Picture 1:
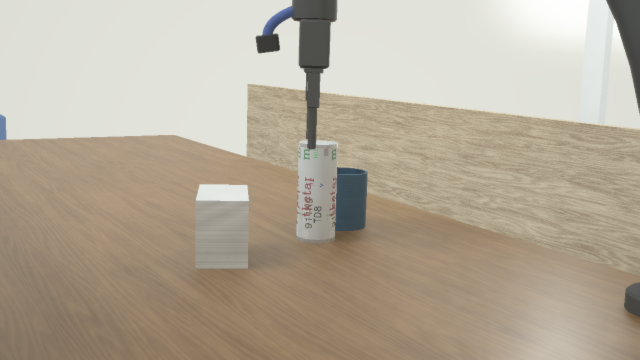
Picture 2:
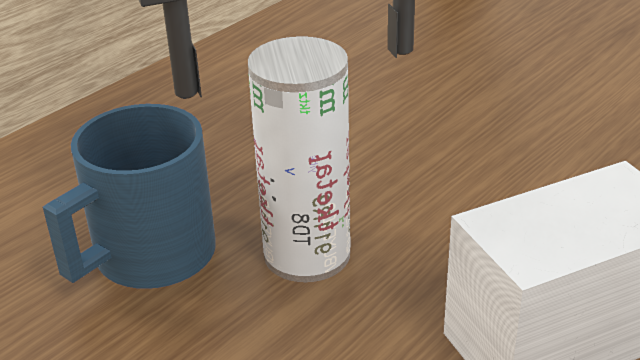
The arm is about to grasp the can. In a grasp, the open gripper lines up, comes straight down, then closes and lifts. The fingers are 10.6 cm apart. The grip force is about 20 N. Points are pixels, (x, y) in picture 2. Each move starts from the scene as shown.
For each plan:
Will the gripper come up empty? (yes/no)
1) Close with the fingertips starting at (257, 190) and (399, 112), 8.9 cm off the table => yes
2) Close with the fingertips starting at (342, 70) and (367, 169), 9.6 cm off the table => yes
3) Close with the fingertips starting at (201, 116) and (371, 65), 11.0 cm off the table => no
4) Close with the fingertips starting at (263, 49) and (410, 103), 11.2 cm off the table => yes
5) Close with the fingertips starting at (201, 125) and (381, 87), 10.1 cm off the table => no
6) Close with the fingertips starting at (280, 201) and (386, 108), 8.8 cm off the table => yes
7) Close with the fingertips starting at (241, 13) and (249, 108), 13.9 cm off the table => yes
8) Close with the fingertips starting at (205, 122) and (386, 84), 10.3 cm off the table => no
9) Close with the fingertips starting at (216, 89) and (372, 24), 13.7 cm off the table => yes
